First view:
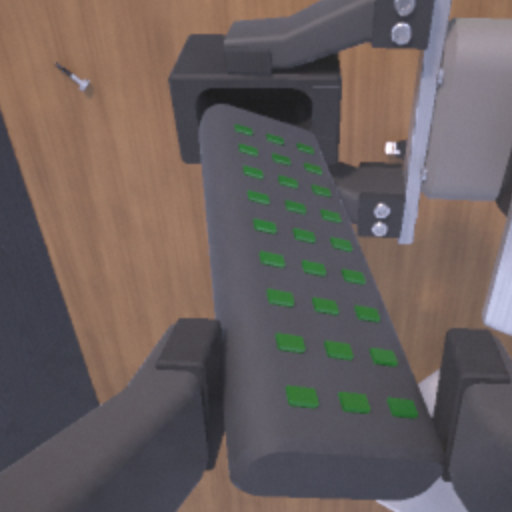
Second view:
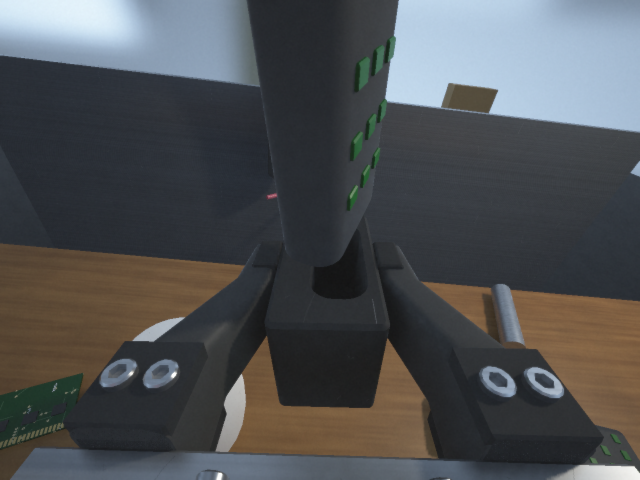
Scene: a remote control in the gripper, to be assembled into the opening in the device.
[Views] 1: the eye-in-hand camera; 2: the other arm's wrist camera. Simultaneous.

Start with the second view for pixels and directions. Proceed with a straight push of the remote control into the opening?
No. Swing the remote control's back end 10.1° further from the camera, pivoting on its leading end. Turn it 22.0° anticlockwise, as seen from its back end. Move the remote control 0.0019 m to the right and 0.0022 m further from the camera. Then push it straight in.
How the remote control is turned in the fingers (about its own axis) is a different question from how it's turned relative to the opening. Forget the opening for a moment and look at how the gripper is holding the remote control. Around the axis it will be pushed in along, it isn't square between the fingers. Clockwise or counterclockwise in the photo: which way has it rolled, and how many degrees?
clockwise, 22.5 degrees
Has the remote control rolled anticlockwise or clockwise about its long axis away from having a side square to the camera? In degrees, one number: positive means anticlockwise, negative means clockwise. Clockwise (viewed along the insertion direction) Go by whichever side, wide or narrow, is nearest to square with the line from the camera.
-20.9
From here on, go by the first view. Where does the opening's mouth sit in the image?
(254, 113)
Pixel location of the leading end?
(259, 138)
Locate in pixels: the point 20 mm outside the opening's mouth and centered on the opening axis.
(250, 141)
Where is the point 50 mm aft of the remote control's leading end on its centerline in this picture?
(282, 227)
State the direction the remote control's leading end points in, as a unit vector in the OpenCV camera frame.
[-0.19, -0.68, 0.71]
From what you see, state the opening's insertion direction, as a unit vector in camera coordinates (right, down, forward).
[-0.01, -0.69, 0.72]
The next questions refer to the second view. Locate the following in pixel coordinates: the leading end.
(332, 221)
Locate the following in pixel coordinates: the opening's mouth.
(337, 254)
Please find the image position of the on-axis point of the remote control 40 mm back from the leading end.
(335, 63)
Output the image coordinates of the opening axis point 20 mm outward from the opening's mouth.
(339, 199)
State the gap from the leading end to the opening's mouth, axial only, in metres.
0.0140 m
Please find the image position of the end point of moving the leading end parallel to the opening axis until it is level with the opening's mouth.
(331, 258)
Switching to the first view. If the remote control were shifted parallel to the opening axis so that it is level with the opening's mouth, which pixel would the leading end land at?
(261, 119)
